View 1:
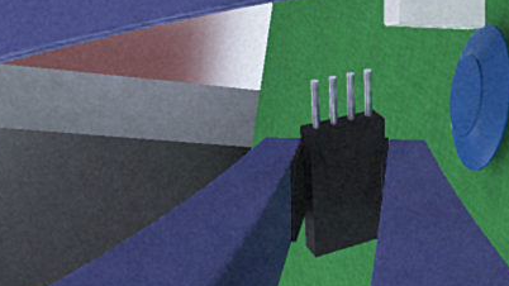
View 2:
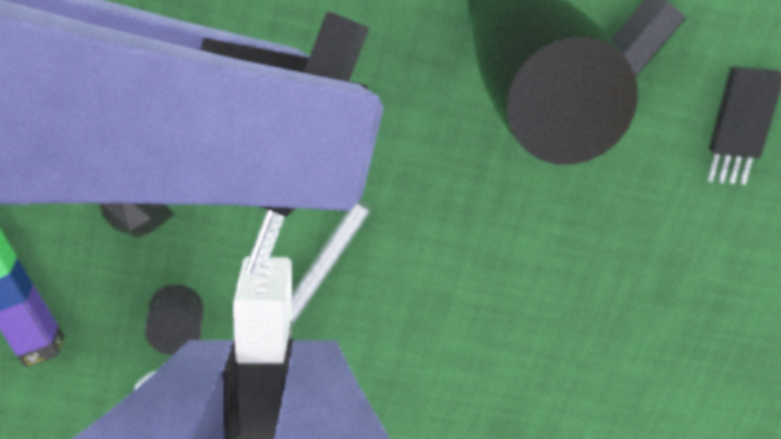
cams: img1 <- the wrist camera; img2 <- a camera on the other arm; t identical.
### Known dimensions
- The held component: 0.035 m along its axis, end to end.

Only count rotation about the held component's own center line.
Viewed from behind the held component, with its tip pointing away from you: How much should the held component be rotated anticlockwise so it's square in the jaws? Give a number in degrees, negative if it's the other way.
30
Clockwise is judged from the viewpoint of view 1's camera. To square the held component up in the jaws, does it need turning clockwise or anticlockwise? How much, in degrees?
30° clockwise
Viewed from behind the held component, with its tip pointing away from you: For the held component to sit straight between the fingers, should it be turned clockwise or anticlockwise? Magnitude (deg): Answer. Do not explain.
30° anticlockwise
